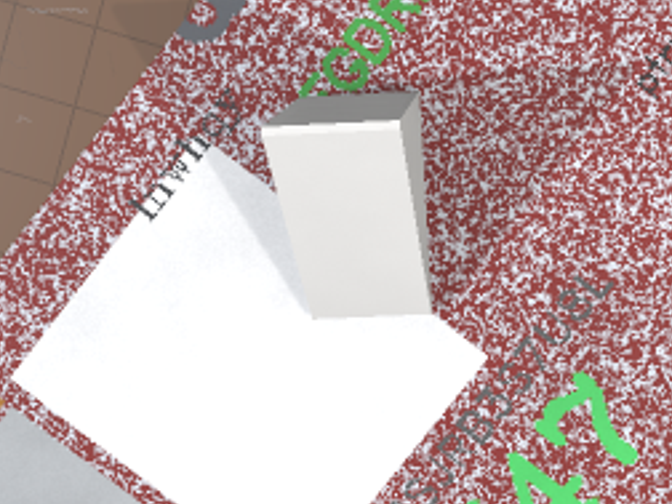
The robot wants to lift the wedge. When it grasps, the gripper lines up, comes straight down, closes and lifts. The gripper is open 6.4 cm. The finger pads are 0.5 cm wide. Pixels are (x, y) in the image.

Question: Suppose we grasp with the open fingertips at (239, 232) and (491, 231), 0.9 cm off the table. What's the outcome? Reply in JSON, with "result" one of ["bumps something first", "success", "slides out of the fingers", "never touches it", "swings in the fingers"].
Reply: {"result": "success"}
